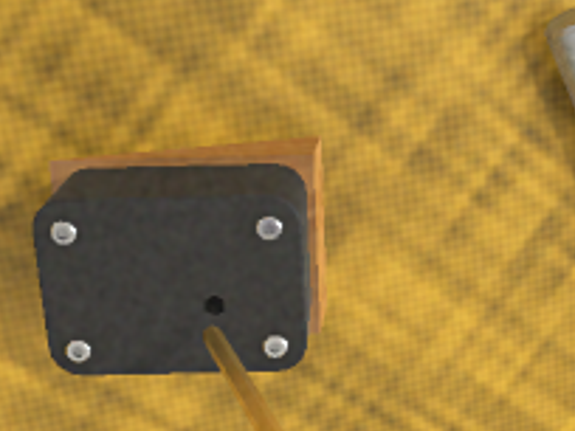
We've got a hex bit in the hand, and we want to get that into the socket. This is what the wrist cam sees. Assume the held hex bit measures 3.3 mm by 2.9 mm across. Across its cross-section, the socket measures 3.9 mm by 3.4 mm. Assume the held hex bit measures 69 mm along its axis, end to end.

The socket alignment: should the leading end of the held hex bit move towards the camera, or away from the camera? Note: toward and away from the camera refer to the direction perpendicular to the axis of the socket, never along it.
towards

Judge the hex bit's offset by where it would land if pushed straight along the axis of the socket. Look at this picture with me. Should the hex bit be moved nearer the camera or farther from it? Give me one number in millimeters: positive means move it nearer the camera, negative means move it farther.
+2 mm

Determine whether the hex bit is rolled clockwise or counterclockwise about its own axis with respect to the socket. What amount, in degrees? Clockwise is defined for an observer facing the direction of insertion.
Can't tell exactly from this view: probably between 24 deg clockwise and 13 deg counterclockwise. A closer look or another angle would help.

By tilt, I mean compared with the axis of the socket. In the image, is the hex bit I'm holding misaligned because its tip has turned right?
No

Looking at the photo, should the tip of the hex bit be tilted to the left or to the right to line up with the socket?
To the right.

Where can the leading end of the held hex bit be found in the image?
(211, 334)

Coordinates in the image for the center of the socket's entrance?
(214, 305)

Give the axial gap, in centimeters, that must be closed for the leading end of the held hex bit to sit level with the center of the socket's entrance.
0.7 cm

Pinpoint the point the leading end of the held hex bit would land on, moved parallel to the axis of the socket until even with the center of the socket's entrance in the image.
(216, 317)
